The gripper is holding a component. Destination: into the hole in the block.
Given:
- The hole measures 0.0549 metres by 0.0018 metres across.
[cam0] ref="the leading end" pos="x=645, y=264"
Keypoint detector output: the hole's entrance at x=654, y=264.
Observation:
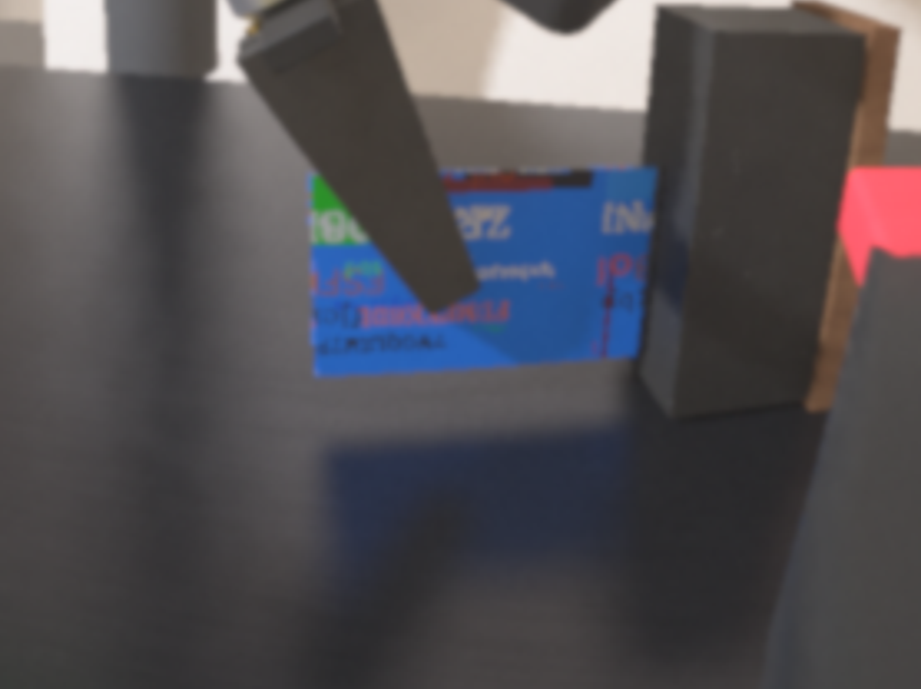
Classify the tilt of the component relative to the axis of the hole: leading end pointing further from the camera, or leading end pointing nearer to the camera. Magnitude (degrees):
0 degrees
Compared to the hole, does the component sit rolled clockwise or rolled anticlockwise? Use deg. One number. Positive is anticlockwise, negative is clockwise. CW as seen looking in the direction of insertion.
0
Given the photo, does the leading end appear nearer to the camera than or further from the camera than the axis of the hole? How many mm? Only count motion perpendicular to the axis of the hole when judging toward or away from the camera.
Can't tell exactly from this view: probably between 8 mm nearer and 3 mm further. I'd look again from closer, or from another side.
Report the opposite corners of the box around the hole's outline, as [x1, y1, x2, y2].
[643, 166, 666, 355]
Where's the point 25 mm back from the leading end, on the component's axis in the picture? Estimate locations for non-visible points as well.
x=553, y=269
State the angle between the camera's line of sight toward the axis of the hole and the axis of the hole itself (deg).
69
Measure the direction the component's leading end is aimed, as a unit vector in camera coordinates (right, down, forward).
[0.96, -0.01, 0.29]
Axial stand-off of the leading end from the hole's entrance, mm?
2 mm
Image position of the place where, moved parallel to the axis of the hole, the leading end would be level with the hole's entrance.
x=654, y=264
